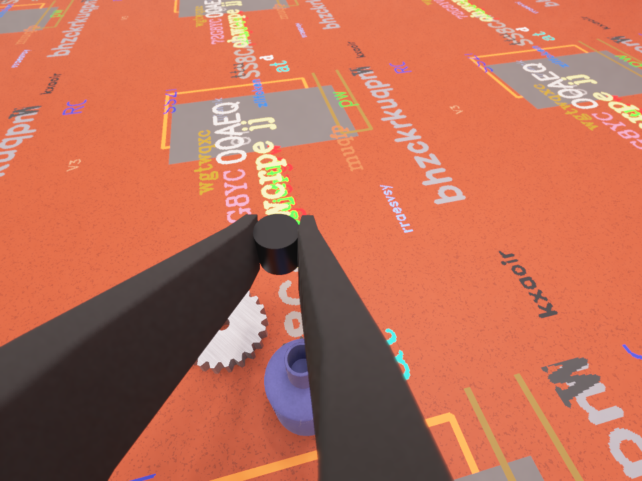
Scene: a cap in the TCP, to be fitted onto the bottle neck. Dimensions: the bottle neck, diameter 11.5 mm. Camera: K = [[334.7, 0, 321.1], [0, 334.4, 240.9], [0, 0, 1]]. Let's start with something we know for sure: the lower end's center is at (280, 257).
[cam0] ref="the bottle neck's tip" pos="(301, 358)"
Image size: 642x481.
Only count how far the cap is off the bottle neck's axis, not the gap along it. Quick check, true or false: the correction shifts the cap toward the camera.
True
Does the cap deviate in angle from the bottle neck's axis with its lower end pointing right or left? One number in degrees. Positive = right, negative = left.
-1
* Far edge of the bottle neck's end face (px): (298, 342)
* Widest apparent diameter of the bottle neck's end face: 35 px
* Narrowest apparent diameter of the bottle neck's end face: 34 px
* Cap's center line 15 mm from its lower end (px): (276, 232)
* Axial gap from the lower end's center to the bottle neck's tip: 6.5 mm
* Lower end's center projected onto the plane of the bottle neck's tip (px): (282, 267)
